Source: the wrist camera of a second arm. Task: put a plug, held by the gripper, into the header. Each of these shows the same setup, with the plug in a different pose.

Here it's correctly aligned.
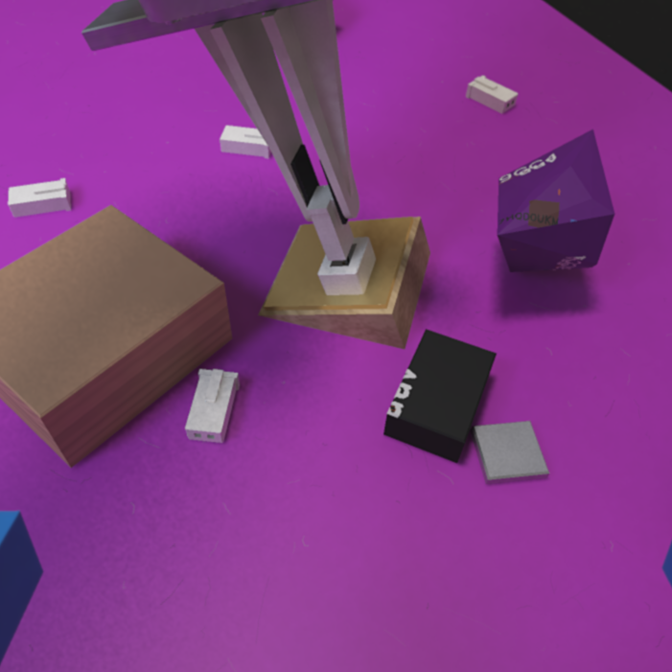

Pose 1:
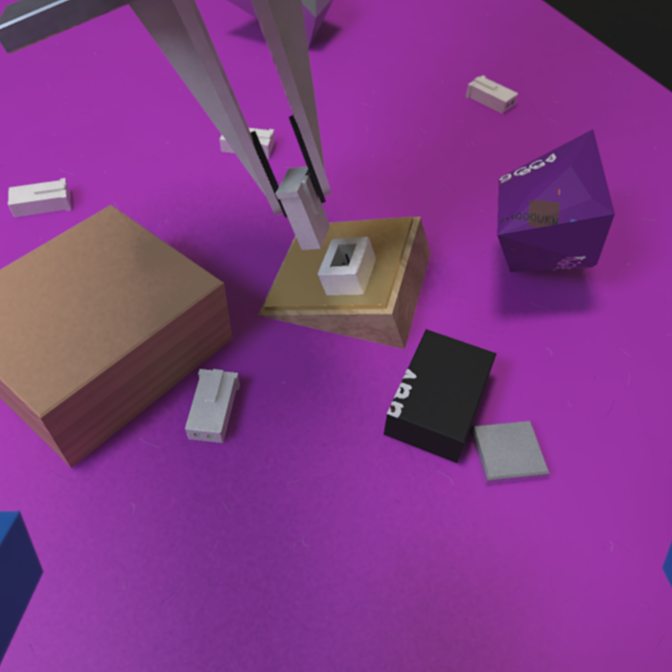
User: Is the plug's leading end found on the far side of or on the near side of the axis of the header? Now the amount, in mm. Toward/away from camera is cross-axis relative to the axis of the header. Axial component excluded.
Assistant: Near side, 9.4 mm

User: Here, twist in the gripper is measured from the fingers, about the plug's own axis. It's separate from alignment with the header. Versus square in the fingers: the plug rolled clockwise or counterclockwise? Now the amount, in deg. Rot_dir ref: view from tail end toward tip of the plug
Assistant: Clockwise, 29 deg

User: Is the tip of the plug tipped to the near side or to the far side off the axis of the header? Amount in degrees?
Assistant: 0 deg

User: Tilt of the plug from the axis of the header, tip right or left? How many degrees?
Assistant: 0 deg

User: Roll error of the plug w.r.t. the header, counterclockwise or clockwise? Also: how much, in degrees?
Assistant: 0 deg

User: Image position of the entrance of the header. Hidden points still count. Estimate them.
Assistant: (343, 255)

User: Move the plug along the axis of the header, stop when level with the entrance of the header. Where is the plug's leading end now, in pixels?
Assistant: (331, 277)

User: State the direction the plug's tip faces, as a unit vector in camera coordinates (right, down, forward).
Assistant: [0.29, 0.66, 0.69]

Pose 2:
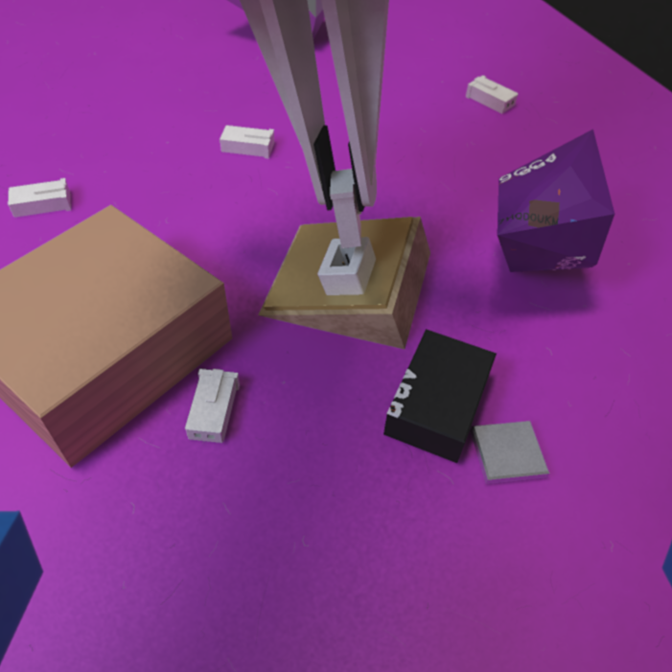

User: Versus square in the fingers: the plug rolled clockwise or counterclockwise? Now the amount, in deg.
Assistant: Counterclockwise, 14 deg

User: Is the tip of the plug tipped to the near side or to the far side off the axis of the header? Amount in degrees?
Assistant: Far side, 3 deg

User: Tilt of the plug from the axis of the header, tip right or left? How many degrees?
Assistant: Left, 7 deg

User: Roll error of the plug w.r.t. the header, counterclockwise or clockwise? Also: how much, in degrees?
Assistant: Counterclockwise, 14 deg

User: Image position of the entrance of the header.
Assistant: (343, 255)

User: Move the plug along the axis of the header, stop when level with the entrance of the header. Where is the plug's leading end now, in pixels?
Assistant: (356, 251)

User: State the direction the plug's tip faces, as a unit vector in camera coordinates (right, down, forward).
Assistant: [0.16, 0.66, 0.73]

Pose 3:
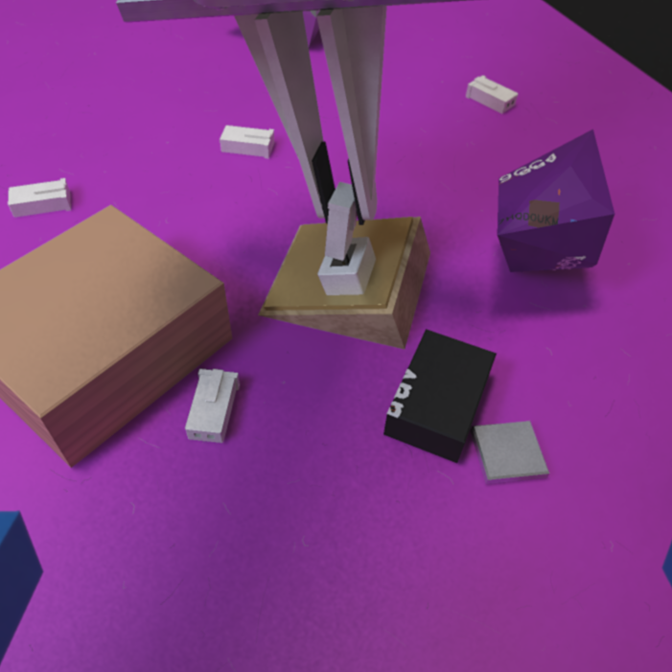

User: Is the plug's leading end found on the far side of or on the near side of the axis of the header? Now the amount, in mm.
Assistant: Far side, 1.2 mm

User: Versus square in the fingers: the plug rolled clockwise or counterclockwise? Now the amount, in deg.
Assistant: 0 deg

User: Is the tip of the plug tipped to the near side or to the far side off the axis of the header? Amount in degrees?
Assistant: Far side, 7 deg

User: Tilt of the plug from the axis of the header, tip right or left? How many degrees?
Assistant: Left, 21 deg

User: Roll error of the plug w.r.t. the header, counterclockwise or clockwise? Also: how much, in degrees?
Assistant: Clockwise, 1 deg

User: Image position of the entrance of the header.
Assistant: (343, 255)

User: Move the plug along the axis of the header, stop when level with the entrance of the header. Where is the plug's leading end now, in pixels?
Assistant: (340, 254)

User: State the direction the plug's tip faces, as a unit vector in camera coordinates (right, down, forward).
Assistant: [-0.08, 0.67, 0.74]

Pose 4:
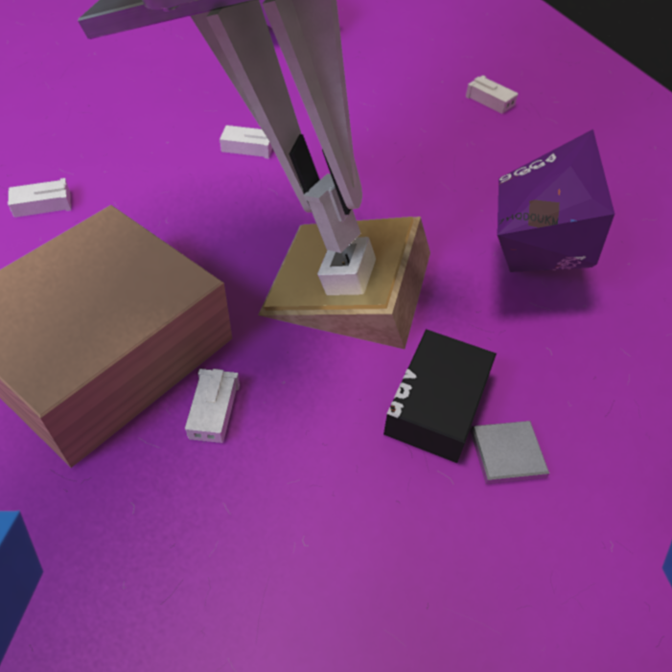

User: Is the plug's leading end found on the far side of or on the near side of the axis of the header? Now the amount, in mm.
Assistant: Near side, 1.1 mm

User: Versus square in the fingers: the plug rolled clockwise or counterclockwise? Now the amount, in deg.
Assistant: Clockwise, 23 deg

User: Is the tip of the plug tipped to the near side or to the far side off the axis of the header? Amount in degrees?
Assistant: Near side, 3 deg

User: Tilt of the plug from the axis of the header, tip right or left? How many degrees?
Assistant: 0 deg

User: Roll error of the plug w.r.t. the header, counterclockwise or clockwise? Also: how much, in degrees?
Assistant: Clockwise, 23 deg

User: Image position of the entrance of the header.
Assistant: (343, 255)

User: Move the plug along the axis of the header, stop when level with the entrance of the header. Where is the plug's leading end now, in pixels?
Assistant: (348, 254)

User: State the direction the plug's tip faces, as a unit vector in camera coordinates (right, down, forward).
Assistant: [0.31, 0.70, 0.64]

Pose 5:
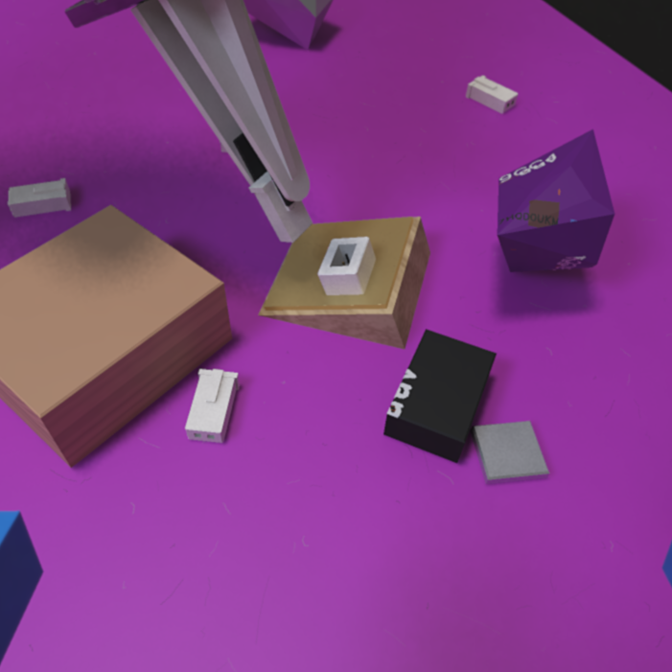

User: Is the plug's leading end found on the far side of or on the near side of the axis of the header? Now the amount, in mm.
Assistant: Far side, 8.6 mm

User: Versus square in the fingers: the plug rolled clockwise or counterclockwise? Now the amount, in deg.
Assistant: 0 deg

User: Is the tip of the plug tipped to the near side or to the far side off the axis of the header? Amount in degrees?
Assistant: Near side, 8 deg

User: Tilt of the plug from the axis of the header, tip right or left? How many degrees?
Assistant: Right, 4 deg

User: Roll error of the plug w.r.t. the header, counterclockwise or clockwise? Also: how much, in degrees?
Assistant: Clockwise, 21 deg

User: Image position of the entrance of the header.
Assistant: (343, 255)

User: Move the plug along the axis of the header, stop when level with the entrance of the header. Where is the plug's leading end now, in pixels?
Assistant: (306, 254)

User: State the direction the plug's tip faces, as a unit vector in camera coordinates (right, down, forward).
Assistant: [0.39, 0.71, 0.58]

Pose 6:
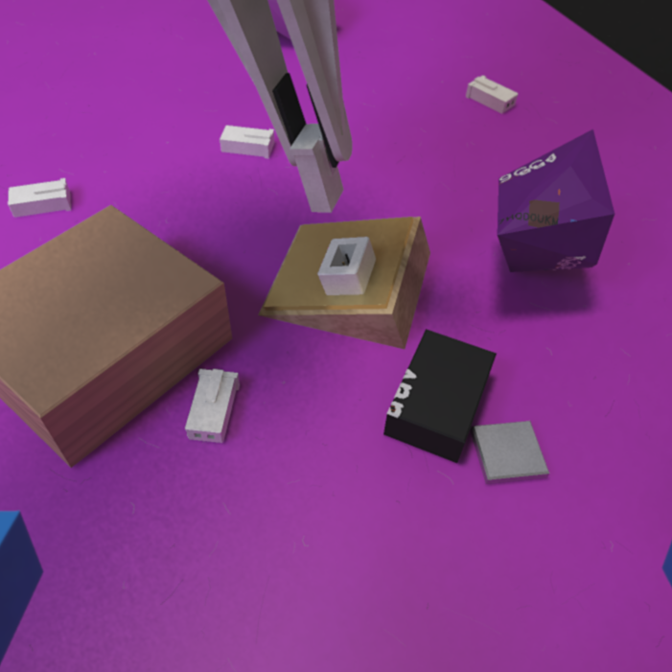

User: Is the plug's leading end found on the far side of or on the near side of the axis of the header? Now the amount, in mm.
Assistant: Near side, 10.5 mm

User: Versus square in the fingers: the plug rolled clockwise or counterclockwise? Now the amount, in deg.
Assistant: Clockwise, 5 deg

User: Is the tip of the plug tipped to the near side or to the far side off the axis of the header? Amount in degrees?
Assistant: Far side, 2 deg

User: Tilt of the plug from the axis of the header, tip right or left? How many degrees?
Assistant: Left, 3 deg

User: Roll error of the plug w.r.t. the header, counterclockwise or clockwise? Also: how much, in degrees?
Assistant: Clockwise, 5 deg

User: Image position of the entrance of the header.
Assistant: (343, 255)

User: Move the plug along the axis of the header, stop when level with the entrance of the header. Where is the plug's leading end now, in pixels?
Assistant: (353, 270)

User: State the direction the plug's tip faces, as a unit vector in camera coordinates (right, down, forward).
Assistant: [0.23, 0.66, 0.72]

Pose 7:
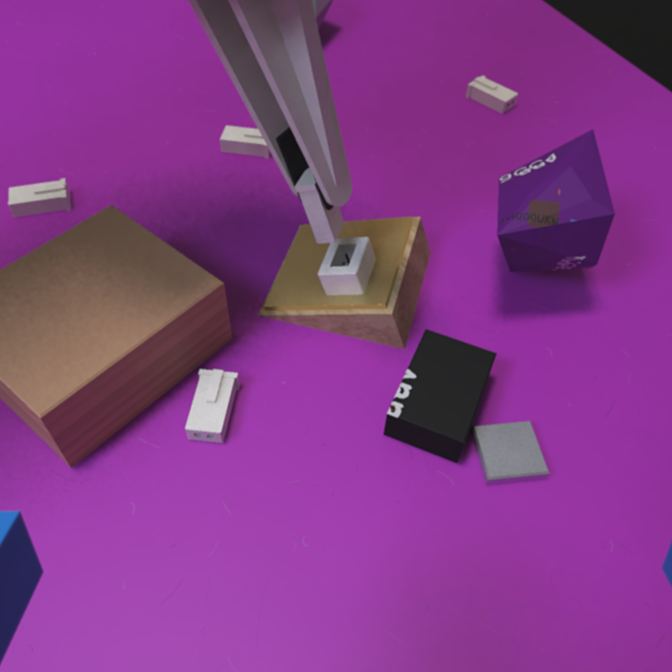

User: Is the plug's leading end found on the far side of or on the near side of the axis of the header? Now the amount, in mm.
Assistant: Far side, 2.5 mm

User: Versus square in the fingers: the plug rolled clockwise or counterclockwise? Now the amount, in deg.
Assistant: Counterclockwise, 25 deg

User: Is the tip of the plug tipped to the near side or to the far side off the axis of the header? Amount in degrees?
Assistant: Near side, 6 deg

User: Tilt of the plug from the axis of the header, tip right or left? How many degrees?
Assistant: Left, 1 deg

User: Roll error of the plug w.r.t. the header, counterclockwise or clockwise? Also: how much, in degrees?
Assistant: 0 deg

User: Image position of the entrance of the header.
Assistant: (343, 255)

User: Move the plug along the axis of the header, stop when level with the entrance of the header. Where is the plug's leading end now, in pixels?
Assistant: (338, 252)

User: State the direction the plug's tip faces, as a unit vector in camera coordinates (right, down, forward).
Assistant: [0.29, 0.73, 0.61]
